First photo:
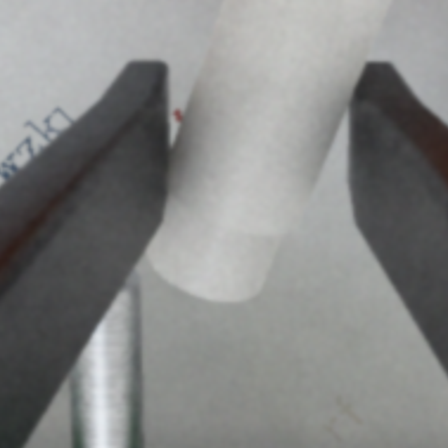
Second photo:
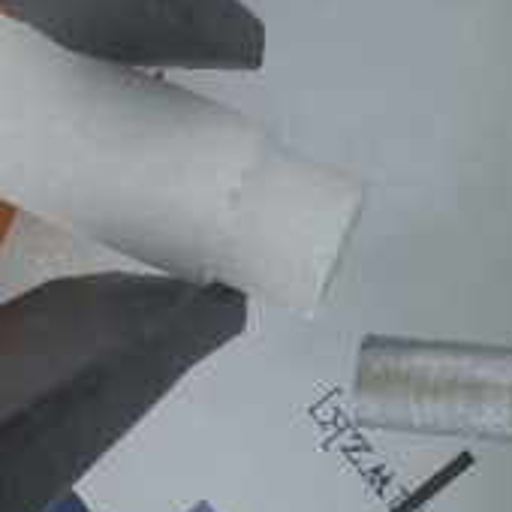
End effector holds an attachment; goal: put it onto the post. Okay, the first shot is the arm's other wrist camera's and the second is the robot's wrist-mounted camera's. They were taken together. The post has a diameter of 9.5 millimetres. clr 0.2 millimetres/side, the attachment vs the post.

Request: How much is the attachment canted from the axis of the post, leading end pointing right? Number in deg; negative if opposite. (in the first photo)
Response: -18
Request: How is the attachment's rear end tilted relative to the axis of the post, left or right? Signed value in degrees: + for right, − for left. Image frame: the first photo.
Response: 18
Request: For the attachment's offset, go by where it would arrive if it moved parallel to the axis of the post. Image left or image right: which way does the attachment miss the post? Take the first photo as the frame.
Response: Image right
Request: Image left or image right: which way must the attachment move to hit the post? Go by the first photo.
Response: Image left
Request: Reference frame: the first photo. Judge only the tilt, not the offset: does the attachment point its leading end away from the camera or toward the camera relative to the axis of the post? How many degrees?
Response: 8 degrees away
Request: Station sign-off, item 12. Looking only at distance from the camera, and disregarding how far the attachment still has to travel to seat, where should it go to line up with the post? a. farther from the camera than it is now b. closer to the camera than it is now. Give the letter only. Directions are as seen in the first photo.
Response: a
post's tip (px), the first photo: (103, 279)
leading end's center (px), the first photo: (203, 268)
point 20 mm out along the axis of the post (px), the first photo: (99, 129)
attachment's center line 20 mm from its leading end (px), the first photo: (256, 130)
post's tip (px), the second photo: (363, 380)
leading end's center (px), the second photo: (342, 251)
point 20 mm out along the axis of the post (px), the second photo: (176, 359)
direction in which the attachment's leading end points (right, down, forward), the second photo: [0.89, 0.38, -0.25]
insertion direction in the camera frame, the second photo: [0.93, 0.06, -0.37]
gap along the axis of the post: 0.0026 m
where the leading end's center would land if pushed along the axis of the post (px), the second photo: (368, 253)
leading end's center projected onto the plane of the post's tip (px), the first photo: (204, 287)
